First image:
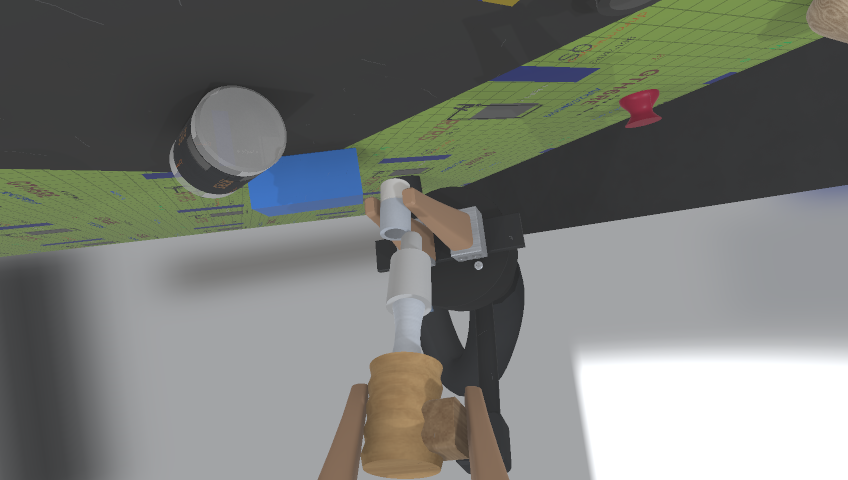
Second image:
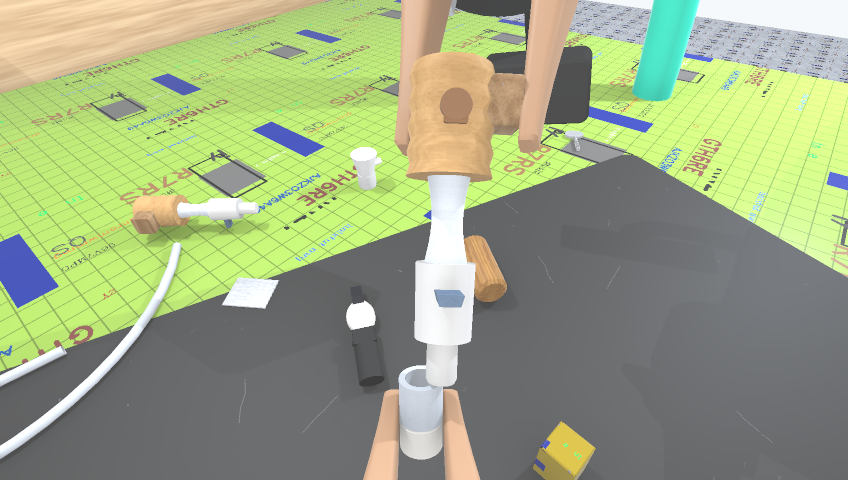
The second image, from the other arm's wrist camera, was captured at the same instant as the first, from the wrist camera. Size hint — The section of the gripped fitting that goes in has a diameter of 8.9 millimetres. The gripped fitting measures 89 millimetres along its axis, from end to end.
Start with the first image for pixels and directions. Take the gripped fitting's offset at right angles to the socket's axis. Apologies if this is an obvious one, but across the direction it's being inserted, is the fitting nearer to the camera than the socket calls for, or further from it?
further

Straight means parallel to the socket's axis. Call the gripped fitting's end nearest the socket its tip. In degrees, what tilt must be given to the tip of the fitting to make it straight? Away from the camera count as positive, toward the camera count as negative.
-14.5°

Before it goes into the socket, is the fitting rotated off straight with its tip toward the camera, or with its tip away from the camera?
It's rotated with its tip away from the camera.

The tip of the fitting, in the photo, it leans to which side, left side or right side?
right

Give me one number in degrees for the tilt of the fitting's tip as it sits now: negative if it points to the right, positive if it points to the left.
-3.2°

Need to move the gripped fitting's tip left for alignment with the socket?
Yes

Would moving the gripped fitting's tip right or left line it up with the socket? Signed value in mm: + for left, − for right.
6.8
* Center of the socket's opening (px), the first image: [395, 233]
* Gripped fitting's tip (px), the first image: [411, 237]
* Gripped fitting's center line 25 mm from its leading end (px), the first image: [409, 286]
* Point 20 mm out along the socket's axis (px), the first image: [395, 278]
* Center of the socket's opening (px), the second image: [420, 377]
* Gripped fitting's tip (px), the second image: [441, 381]
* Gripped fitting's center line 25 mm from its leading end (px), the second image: [444, 294]
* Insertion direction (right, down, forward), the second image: [0.00, 0.96, 0.28]
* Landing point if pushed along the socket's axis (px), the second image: [441, 385]
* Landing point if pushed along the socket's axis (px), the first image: [411, 235]

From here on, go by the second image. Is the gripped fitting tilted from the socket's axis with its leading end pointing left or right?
Left

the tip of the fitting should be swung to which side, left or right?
right
